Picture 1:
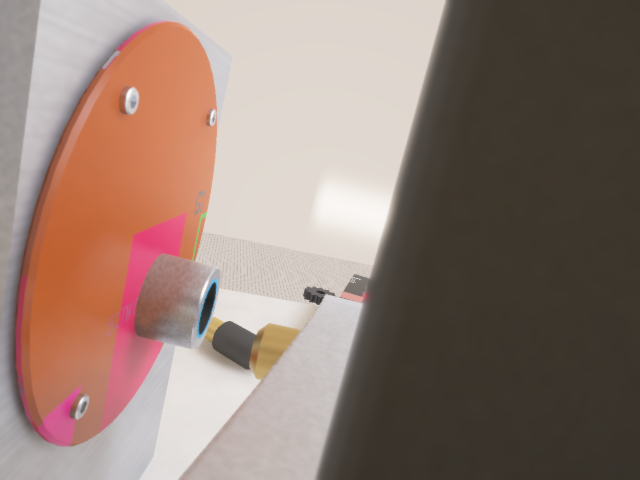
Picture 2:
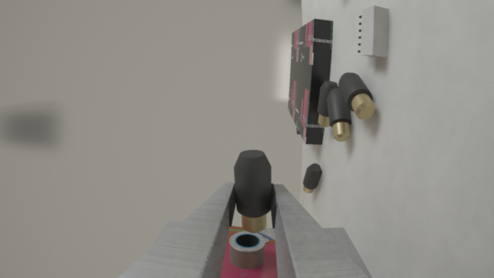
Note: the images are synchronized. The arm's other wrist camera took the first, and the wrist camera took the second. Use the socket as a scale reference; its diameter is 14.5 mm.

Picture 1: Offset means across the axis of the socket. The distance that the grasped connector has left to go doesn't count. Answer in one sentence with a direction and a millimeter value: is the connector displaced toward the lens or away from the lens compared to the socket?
It is displaced 7 mm toward the lens.

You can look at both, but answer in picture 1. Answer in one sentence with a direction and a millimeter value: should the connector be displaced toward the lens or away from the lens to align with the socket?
It should be displaced 7 mm away from the lens.

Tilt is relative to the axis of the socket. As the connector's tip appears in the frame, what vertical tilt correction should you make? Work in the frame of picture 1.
Tip tilted up

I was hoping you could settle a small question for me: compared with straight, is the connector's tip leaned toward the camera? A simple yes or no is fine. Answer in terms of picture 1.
No

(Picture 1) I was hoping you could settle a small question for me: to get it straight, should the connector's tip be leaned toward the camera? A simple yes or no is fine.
Yes

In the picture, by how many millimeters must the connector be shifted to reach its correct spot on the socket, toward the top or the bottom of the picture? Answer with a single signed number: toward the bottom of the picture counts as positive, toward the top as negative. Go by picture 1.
-7 mm

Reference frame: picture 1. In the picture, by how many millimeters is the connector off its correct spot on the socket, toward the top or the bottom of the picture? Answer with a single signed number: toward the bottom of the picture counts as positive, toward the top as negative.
+7 mm

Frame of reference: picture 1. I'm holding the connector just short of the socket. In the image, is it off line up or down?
down
